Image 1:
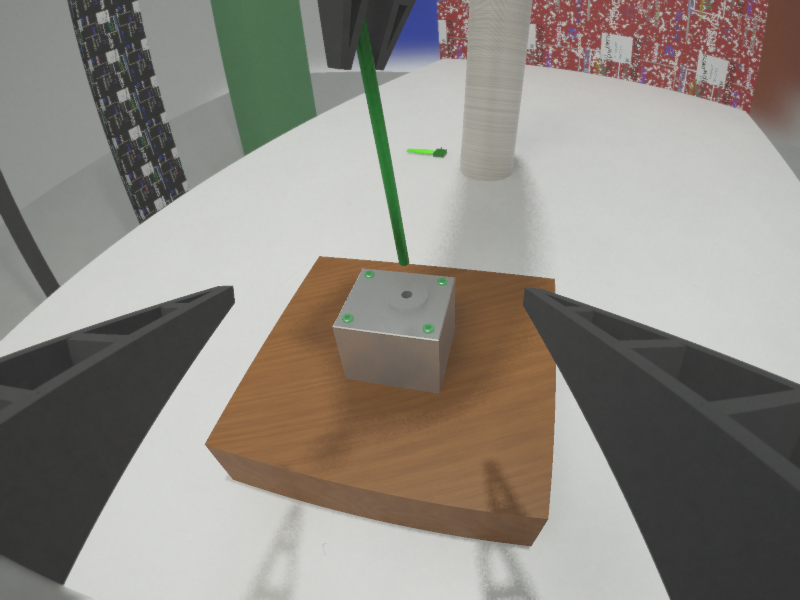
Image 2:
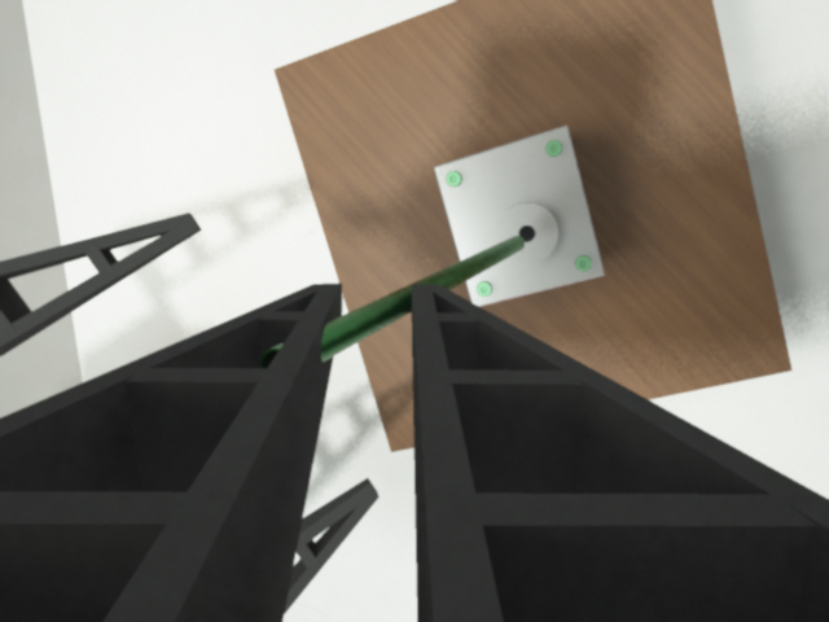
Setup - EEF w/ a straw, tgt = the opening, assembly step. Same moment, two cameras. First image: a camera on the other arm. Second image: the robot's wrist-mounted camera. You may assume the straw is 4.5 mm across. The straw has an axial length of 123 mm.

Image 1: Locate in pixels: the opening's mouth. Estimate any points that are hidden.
(406, 294)
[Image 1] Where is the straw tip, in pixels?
(404, 262)
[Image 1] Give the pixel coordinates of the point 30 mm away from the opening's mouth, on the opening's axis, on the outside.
(401, 239)
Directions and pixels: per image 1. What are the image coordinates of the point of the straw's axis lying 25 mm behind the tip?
(395, 216)
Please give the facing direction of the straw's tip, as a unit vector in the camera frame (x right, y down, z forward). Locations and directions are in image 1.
[0.13, 0.62, 0.77]
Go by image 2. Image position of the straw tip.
(516, 243)
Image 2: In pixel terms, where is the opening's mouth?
(526, 233)
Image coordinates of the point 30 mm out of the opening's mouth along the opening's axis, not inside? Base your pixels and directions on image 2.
(521, 242)
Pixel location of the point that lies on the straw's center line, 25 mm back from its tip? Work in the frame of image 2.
(493, 255)
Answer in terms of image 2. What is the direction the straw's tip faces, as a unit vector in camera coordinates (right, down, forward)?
[0.37, -0.22, 0.90]
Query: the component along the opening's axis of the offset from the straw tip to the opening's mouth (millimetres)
19.9
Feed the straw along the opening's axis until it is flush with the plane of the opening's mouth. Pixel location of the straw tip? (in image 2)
(520, 237)
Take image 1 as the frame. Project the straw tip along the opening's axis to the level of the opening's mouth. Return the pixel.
(407, 297)
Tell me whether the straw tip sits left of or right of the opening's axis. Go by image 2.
left
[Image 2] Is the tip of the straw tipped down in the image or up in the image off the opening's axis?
up
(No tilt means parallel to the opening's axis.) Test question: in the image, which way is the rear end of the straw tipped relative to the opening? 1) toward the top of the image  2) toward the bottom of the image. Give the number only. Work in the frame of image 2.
2
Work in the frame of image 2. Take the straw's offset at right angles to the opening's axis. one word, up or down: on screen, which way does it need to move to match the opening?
up
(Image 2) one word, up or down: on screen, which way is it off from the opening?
down
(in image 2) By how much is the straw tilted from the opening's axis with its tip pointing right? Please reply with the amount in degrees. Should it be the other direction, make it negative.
10
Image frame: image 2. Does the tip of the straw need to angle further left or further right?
Further left
